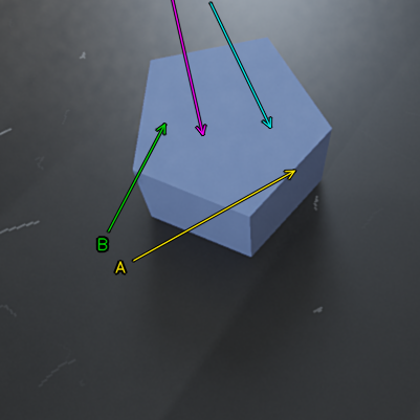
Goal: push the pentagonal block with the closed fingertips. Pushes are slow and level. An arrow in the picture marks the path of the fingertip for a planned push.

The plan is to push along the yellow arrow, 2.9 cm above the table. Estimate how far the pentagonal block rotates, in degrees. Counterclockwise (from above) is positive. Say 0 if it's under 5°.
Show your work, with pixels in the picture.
The push goes from (133, 260) to (294, 171).
In the picture, it goes mostly right.
The center of mass is at (229, 148). Projected to the push's height, it's at (228, 139).
The push's line passes below the center of mass.
Pushing right, below the center of mass, turns it counterclockwise.
Answer: 44
